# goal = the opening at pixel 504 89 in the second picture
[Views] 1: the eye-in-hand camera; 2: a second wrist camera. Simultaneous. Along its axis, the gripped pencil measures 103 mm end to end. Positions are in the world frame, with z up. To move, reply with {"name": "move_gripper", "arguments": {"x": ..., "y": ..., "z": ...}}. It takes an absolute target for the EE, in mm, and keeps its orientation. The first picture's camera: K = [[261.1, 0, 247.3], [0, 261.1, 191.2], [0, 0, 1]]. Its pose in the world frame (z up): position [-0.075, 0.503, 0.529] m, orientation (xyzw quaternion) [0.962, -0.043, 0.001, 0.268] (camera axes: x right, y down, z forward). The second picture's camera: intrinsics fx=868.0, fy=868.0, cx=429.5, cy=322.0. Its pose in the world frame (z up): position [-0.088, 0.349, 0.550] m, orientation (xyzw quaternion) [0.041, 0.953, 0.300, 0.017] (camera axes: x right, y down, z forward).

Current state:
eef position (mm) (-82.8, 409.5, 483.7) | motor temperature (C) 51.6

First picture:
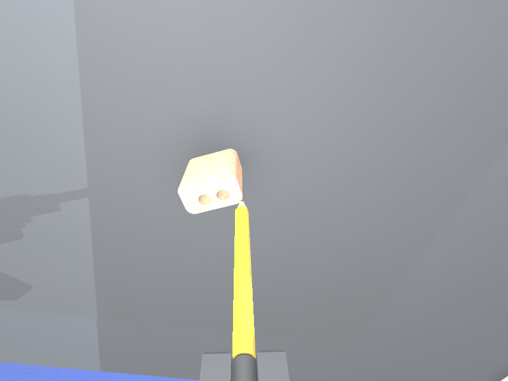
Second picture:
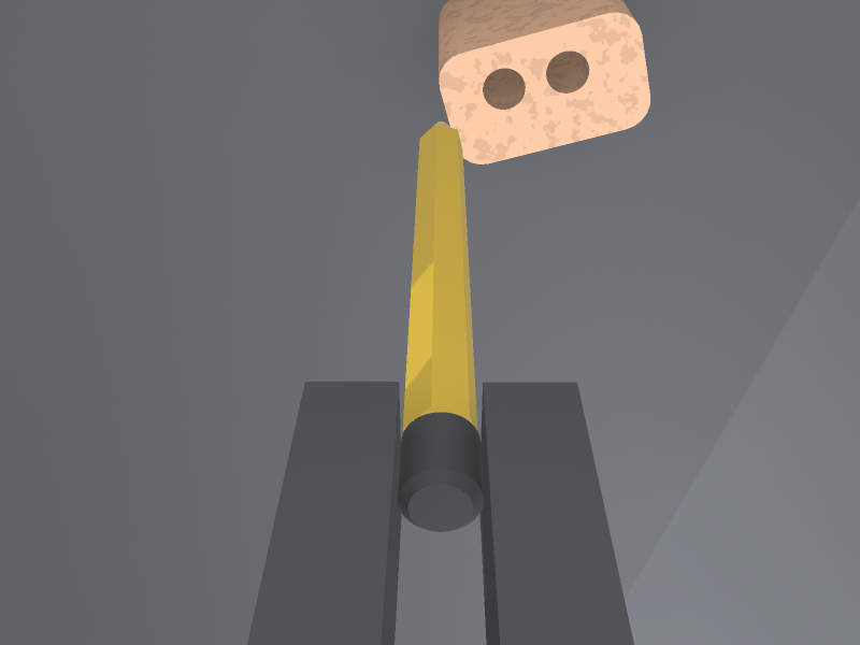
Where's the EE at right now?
(-82.8, 409.5, 483.7)
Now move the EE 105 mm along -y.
{"name": "move_gripper", "arguments": {"x": -82.8, "y": 304.5, "z": 483.7}}
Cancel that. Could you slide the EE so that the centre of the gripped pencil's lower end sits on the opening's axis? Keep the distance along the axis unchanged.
{"name": "move_gripper", "arguments": {"x": -95.6, "y": 407.8, "z": 483.7}}
